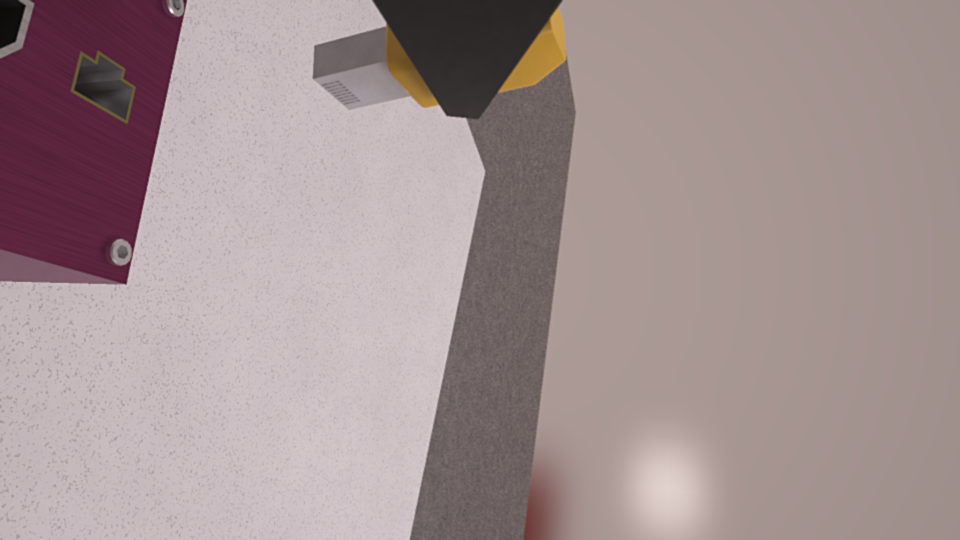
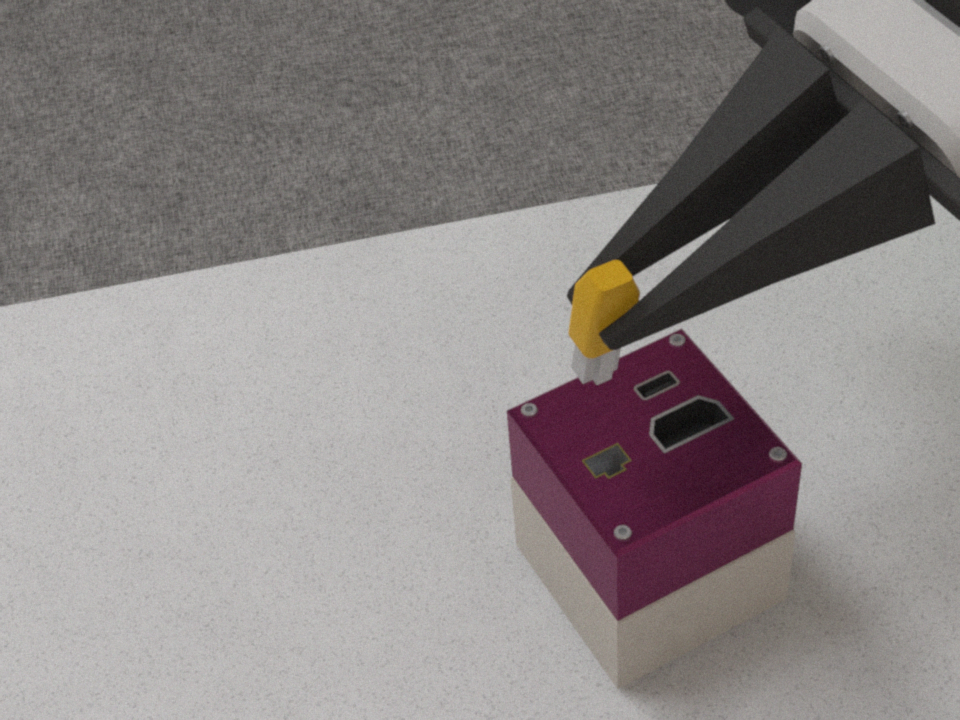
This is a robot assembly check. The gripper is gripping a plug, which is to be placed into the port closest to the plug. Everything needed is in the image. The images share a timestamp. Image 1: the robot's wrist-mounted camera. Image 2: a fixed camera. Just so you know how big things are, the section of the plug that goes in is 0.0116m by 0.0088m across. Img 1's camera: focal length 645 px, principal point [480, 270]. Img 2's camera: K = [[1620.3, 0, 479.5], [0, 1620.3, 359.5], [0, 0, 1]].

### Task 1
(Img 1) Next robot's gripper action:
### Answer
Swing the plug's tail end 7.7 degrees toward the bottom of the picture, pivoting on its tip. Shift the plug 0.2 cm toward the top of the picture and 0.4 cm toward the viewer. Then slide it straight in.
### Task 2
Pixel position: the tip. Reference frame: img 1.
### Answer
[331, 79]
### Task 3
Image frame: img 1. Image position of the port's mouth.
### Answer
[104, 89]
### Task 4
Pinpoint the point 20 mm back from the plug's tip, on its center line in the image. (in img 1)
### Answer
[432, 54]
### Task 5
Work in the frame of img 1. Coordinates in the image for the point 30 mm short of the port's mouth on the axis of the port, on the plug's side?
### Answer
[234, 78]
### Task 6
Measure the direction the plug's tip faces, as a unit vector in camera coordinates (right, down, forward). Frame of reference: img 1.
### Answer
[-0.94, 0.11, 0.33]
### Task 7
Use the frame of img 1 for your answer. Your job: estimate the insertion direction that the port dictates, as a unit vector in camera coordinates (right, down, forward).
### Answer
[-0.96, -0.01, 0.29]
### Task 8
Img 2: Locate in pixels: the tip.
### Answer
[594, 369]
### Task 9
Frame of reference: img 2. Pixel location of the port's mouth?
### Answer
[606, 460]
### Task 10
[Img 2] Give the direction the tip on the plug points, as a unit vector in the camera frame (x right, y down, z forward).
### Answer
[-0.05, 0.61, 0.79]
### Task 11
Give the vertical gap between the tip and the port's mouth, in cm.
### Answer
4.7 cm
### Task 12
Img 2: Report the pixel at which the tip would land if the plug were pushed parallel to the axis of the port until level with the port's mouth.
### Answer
[596, 468]
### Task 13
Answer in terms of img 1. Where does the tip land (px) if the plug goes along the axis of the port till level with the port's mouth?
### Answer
[123, 95]
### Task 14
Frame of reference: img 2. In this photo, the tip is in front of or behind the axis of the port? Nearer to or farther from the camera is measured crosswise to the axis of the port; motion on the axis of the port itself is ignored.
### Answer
in front
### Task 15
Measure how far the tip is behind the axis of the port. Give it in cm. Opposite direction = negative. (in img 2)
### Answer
-0.3
